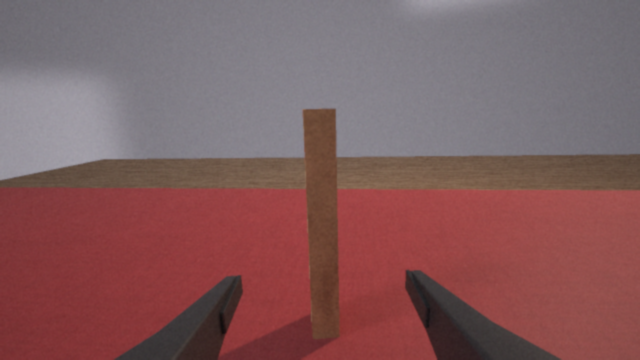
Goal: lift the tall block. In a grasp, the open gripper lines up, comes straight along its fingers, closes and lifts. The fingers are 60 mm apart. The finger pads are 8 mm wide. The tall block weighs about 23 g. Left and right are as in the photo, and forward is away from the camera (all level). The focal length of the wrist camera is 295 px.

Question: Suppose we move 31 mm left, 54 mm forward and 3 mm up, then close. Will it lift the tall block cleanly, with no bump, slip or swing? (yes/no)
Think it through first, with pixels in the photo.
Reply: Open fingertips: (211, 222) and (321, 218)
Their height above the table: 65 mm
Way in: a finger hits the tall block at (322, 234).
Answer: no

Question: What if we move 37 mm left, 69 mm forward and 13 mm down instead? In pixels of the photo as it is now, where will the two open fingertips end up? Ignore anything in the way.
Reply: (213, 238) and (312, 235)

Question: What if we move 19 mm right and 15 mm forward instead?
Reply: (296, 261) and (440, 257)
